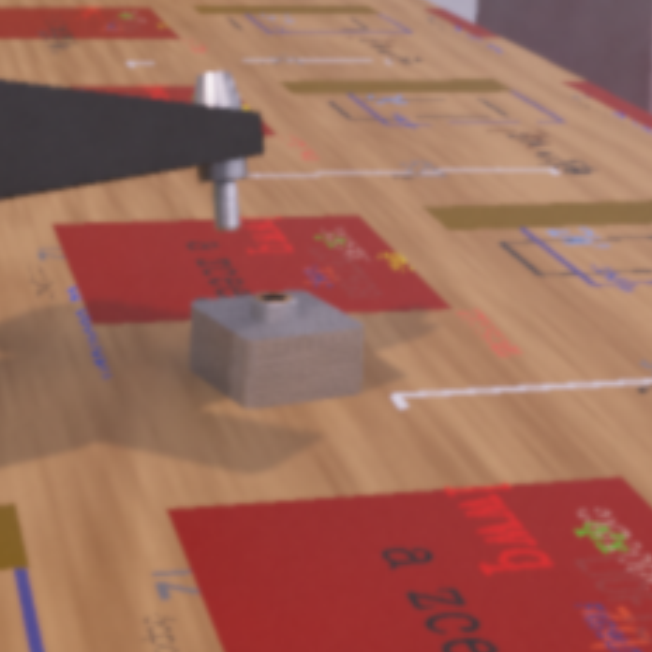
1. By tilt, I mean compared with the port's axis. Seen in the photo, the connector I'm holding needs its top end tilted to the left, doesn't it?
No
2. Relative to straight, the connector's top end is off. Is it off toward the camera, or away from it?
away
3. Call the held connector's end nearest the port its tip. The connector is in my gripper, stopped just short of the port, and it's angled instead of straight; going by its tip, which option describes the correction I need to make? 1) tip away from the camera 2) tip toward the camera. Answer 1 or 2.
1
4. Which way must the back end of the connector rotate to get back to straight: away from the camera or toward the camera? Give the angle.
Toward the camera, 15°
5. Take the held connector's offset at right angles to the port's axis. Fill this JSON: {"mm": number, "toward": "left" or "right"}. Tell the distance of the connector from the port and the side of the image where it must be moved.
{"mm": 10, "toward": "right"}
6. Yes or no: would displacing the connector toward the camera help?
No
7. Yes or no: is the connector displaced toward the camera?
Yes
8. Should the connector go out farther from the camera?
Yes
